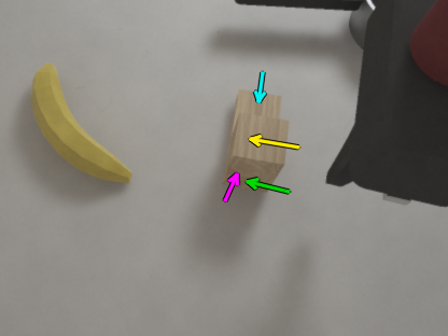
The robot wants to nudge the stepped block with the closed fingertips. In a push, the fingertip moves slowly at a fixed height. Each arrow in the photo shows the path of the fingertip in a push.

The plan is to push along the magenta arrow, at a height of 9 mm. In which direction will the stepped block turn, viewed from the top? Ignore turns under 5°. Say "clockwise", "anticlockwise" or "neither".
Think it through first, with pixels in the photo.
The push goes from [225, 200] to [236, 174].
In the photo, it goes mostly up.
The center of mass is at [254, 144]. Projected to the push's height, it's at [251, 151].
The push's line passes through the center of mass.
Pushing up, through the center of mass, slides it with almost no turn.
Answer: neither
